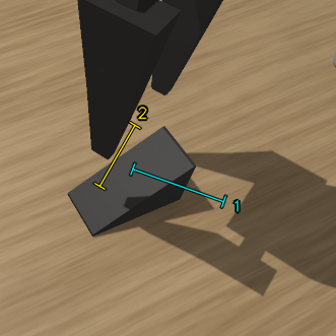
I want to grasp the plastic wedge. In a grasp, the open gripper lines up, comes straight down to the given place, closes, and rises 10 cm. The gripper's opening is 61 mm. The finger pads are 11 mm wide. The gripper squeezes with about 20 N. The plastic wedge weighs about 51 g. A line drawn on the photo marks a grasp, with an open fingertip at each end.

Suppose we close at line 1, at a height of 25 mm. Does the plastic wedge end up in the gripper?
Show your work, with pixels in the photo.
Open fingertips: [132, 169] and [223, 201]
Way in: a finger hits the plastic wedge at [134, 162].
Answer: No.
